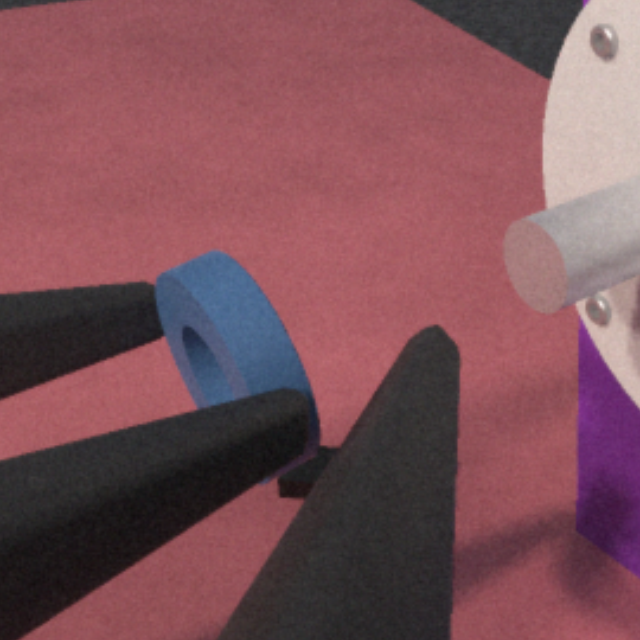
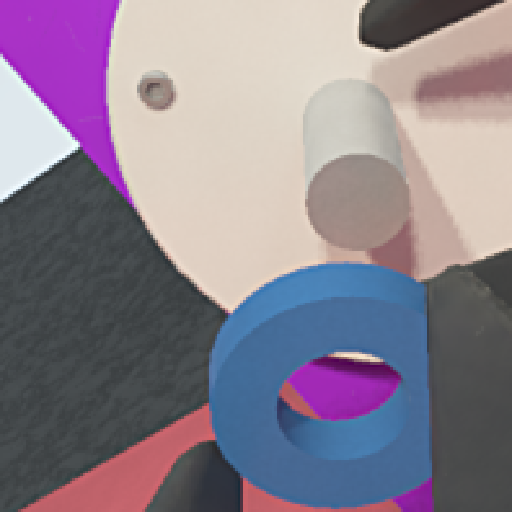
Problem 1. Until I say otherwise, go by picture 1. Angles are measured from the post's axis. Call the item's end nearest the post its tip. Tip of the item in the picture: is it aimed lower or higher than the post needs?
higher

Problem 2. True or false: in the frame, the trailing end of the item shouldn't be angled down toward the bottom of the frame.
True

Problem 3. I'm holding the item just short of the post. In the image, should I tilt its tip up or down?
Down

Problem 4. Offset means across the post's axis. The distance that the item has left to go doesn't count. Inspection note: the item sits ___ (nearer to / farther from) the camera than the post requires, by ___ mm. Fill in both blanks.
Farther from, 4.8 mm

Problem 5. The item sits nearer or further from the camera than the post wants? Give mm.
Further, 4.8 mm.

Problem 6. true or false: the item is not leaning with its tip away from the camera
true

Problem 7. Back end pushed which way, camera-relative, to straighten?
Toward the camera.

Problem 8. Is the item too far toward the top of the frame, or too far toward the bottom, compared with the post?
Too far toward the top

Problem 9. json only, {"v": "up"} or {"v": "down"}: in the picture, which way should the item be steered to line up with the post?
{"v": "down"}

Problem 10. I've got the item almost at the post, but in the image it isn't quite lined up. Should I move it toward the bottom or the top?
bottom
